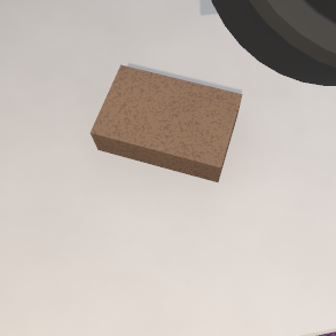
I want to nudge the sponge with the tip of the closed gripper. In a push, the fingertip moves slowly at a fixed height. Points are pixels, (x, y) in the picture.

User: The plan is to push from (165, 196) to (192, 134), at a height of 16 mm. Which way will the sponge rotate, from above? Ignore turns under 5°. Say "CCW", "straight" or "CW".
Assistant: CCW
